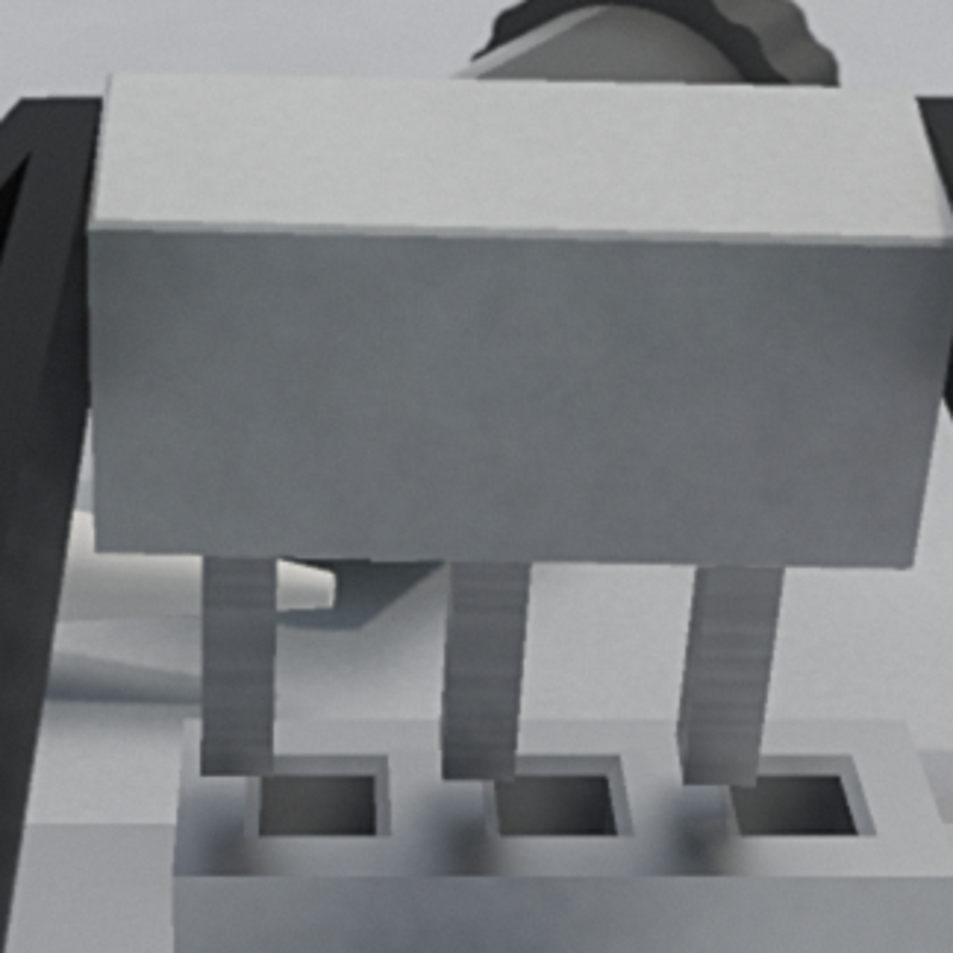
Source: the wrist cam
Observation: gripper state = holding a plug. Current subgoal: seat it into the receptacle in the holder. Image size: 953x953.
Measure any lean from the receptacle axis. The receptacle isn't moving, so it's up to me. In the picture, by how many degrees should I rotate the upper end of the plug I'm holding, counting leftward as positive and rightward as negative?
2.2°
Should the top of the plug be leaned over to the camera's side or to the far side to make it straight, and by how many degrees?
To the far side, 10.6 degrees.
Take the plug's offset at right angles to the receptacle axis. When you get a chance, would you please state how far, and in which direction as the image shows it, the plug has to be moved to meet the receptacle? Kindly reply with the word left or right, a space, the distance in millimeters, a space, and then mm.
right 4.0 mm
